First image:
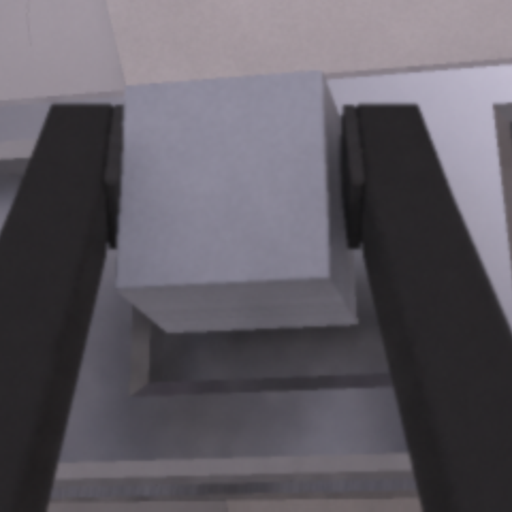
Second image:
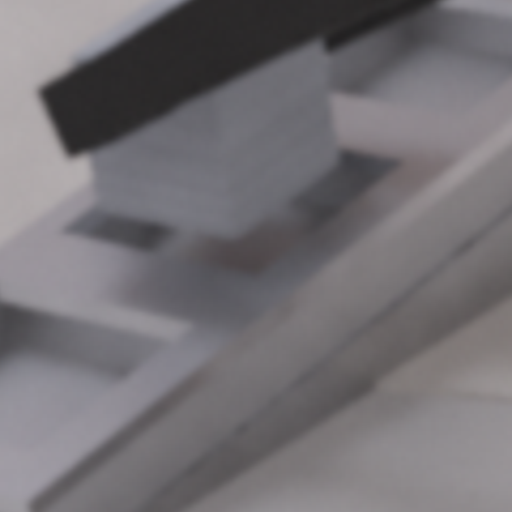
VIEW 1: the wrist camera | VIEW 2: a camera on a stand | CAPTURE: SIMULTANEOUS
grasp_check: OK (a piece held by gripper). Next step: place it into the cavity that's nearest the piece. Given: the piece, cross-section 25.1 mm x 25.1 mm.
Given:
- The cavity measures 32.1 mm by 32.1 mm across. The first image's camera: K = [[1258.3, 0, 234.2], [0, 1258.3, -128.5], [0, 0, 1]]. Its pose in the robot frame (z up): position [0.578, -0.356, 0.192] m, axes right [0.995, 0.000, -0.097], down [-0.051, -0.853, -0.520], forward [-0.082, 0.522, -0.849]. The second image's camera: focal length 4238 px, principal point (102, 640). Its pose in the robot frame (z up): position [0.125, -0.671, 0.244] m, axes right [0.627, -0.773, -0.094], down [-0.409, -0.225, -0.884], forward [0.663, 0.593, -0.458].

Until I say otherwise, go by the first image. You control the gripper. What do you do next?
It's lined up and straight, so slide it straight in.
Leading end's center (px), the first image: (260, 232)
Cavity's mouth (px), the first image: (263, 249)
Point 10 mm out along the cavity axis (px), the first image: (248, 229)
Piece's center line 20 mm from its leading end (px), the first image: (229, 188)
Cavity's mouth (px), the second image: (231, 196)
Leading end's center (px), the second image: (219, 186)
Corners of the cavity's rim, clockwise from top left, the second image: (76, 227), (210, 130), (386, 164), (254, 266)
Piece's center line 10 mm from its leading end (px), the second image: (208, 124)
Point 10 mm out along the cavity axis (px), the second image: (221, 133)
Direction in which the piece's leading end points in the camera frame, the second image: [0.16, 0.83, 0.53]
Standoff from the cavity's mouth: 1.2 mm
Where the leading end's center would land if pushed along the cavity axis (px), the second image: (220, 194)
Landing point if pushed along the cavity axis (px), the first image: (262, 234)

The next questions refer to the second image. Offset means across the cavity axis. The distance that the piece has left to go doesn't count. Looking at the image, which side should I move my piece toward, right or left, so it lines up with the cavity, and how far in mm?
Right, 1.5 mm

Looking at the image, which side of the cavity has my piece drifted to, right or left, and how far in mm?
Left, 1.5 mm
